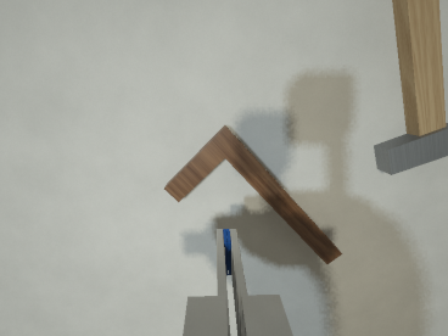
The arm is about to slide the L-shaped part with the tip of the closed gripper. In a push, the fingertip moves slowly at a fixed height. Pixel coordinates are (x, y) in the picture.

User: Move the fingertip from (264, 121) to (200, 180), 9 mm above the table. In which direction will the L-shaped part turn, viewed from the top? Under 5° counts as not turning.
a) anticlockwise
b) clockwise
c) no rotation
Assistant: a
